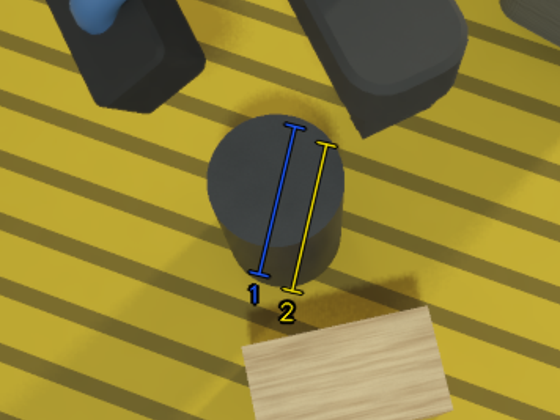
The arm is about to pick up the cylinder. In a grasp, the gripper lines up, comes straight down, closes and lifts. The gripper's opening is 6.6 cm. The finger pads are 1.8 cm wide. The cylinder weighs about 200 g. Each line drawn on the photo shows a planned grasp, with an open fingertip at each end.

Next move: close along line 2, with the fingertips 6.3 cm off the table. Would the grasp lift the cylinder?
Yes
